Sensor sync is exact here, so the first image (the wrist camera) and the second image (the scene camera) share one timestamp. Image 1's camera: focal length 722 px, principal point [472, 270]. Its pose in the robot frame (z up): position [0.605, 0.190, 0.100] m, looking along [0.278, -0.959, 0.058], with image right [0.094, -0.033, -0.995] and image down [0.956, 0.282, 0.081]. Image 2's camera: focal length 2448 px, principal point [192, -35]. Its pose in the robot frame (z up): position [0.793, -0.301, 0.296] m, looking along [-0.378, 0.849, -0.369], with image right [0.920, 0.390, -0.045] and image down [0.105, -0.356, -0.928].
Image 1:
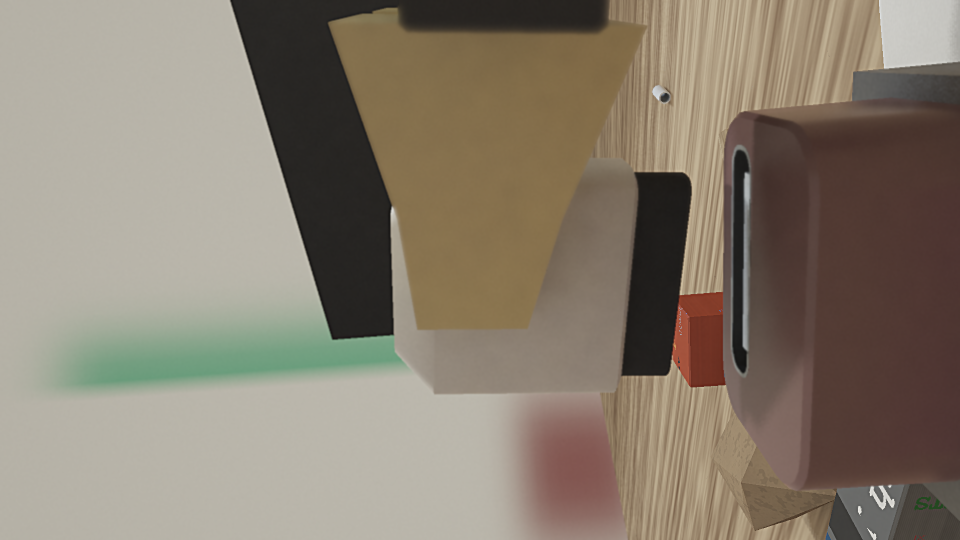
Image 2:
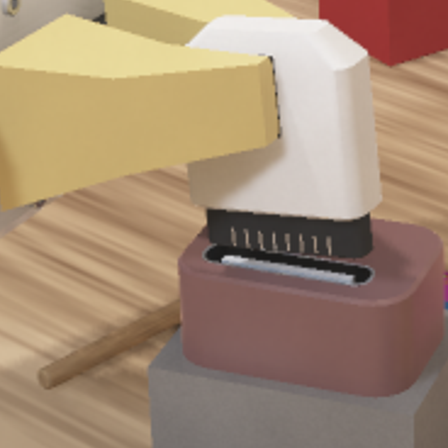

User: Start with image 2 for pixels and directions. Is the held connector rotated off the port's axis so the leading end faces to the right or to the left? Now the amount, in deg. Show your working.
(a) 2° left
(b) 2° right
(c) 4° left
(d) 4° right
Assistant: Leading end at [290, 245]
30 mm back along its center line: [274, 95]
If it were straight, that would be at [285, 101]
The difference has a component of 10.8 px to the left
At about 5.4 px/mm, that's 10.8 / 5.4 = 2.0 mm
Its tail end leans asin(2.0 / 30) = 4° that way, so its leading end points to the right
Answer: d
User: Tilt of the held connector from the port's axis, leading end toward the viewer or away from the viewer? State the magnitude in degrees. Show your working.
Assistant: Leading end at [290, 245]
30 mm back along its center line: [274, 95]
If it were straight, that would be at [285, 101]
The difference has a component of 7.2 px away from the viewer
At about 2.27 px/mm, that's 7.2 / 2.27 = 3.2 mm
Its tail end leans asin(3.2 / 30) = 6° that way, so its leading end points toward the viewer
Answer: 6° toward
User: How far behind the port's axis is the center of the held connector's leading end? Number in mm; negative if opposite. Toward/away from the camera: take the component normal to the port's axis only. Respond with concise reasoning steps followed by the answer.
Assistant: Image 2: leading end at [290, 245], port at [287, 264]
Image 1: leading end at [674, 277], port at [740, 264]
Let g be the gap along the axis, d the offset away from image 2's camera, and s the offset to the right in image 2
s ≈ 0.6 mm
In image 2 it looks 3.5 mm out along the axis: 0.88 g + 0.48 d = 3.5
In image 1 it looks 9.9 mm out along the axis: 0.96 g - 0.29 d - 0.02 s = 9.9
Solving: g = 8.1 mm, d = -7.5 mm
Answer: -7.5
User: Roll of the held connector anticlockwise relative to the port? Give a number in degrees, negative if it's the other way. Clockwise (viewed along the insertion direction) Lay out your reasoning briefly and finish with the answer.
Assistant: Across its leading end, its midline runs from [212, 237] to [370, 253]
Matched to the port, that would run from [209, 240] to [373, 250]
So it's rolled about 5° clockwise
Answer: -5
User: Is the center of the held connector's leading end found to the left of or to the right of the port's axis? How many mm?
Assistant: 0.6 mm right
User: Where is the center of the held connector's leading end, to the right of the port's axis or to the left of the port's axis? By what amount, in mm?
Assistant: 0.6 mm right
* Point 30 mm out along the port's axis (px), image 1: [536, 281]
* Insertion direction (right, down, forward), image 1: [1.00, -0.08, -0.06]
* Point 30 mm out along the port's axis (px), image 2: [282, 123]
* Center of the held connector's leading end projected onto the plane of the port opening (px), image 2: [291, 283]
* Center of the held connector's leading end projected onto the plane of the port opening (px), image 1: [726, 273]
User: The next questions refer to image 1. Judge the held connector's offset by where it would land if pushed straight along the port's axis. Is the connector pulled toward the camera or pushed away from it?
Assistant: pushed
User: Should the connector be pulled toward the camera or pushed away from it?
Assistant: pulled
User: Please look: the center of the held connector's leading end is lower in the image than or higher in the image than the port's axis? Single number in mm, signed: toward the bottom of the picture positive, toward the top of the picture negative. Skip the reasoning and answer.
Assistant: 1.2
